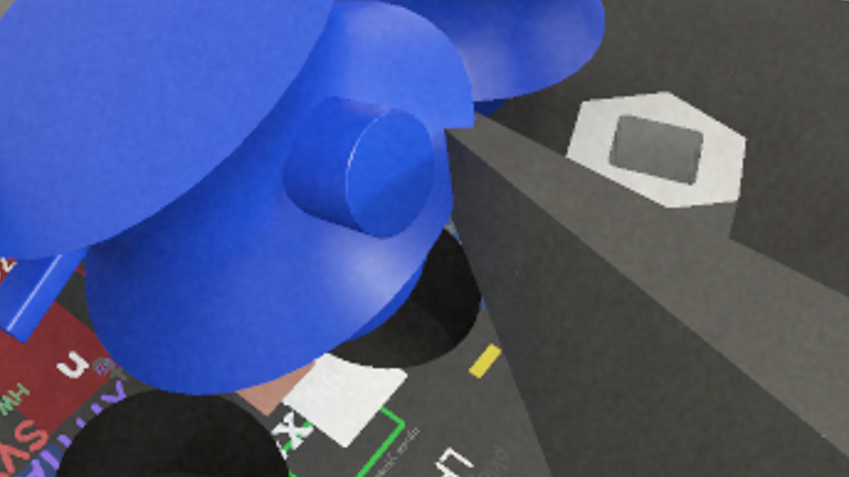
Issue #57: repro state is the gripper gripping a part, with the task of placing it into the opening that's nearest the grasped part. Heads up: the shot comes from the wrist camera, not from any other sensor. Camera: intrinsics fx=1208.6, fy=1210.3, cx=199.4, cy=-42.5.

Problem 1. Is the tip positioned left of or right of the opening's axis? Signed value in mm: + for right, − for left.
-4.4
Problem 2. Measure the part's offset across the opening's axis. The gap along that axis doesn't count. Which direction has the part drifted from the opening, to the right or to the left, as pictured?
It has drifted to the left.
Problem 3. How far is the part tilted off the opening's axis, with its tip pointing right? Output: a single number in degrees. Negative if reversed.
+34
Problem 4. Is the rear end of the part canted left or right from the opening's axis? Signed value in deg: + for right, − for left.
-34
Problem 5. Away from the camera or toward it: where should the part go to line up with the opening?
Away from it
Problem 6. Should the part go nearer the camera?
No
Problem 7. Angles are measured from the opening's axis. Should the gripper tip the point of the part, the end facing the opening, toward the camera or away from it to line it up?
Toward the camera
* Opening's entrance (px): (376, 279)
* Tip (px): (346, 261)
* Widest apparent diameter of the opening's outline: 209 px
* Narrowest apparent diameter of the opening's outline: 164 px
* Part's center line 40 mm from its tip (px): (174, 84)
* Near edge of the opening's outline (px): (367, 366)
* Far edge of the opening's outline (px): (385, 202)
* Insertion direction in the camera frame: [0.00, 0.80, 0.60]
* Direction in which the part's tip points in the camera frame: [0.57, 0.65, 0.50]
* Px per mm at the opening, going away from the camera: 5.6
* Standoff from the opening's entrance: 9.0 mm
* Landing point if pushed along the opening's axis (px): (342, 303)
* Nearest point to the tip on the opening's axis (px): (382, 237)
